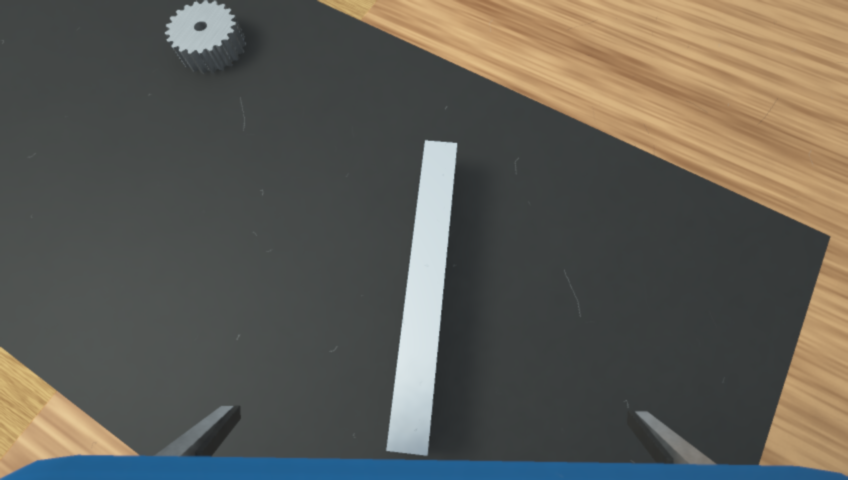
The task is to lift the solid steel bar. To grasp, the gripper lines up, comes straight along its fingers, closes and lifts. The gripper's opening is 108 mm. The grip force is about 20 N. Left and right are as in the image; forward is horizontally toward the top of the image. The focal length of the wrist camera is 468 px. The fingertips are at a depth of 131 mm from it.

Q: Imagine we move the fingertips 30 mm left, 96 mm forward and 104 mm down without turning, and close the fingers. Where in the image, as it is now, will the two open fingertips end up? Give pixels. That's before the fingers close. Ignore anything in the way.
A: (281, 236) and (473, 237)

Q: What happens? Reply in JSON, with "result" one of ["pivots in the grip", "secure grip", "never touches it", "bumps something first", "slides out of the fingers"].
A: {"result": "never touches it"}

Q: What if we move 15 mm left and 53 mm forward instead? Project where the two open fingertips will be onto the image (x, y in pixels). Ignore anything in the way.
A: (218, 237) and (552, 239)

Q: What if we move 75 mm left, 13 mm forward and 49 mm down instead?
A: (103, 380) and (377, 383)

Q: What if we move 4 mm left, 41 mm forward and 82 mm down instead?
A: (310, 324) and (538, 326)

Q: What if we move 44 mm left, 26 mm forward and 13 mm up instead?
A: (79, 311) and (469, 315)

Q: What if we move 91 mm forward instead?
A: (278, 137) and (585, 138)

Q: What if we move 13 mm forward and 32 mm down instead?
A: (280, 374) and (585, 377)
